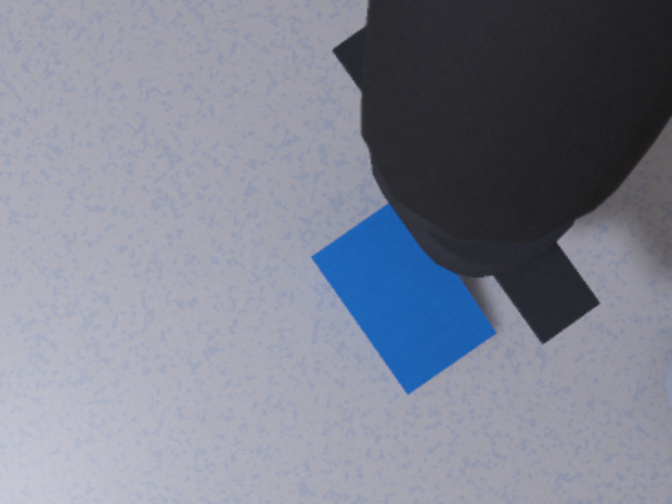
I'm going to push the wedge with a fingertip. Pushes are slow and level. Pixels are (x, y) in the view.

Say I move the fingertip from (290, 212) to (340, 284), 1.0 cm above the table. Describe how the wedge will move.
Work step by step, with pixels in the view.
In the view, it goes mostly down.
The center of mass is at (393, 278).
The push's line passes left of the center of mass.
Pushing down, left of the center of mass, turns it counterclockwise.
Answer: It slides, and turns counterclockwise by about 30° (seen from above).
